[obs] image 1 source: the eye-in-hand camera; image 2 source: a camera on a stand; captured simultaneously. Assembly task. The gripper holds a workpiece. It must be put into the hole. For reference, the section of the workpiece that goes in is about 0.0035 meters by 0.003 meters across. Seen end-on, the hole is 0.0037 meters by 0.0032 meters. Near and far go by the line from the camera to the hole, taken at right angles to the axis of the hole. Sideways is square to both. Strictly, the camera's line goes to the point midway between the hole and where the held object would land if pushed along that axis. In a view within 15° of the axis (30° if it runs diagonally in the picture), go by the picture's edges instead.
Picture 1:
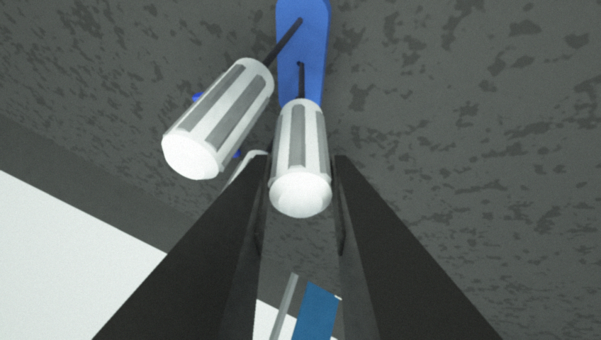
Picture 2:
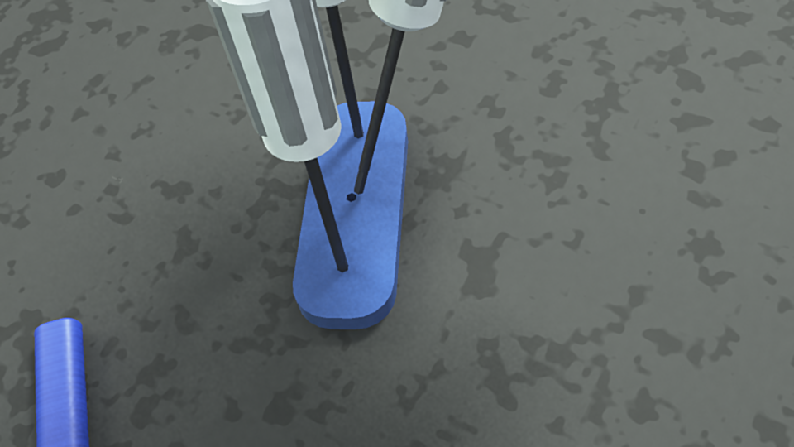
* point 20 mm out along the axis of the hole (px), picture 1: (288, 79)
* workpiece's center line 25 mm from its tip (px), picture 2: (373, 132)
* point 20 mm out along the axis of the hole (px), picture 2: (341, 159)
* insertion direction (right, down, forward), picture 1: [0.31, -0.72, 0.62]
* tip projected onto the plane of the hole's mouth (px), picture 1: (302, 63)
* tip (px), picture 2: (358, 191)
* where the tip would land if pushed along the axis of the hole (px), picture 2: (359, 195)

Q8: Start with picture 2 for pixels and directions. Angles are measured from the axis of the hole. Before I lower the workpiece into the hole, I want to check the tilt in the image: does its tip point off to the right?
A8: No
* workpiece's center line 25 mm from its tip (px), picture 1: (301, 80)
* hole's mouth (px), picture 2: (351, 197)

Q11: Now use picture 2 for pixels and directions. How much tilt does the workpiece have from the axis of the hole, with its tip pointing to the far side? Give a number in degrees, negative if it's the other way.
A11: -5

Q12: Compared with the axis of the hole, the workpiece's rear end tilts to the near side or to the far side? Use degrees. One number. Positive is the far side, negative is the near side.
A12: 5
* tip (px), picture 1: (301, 64)
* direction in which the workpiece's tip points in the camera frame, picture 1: [0.01, -0.64, 0.77]
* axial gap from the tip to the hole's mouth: 2.2 mm
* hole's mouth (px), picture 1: (299, 63)
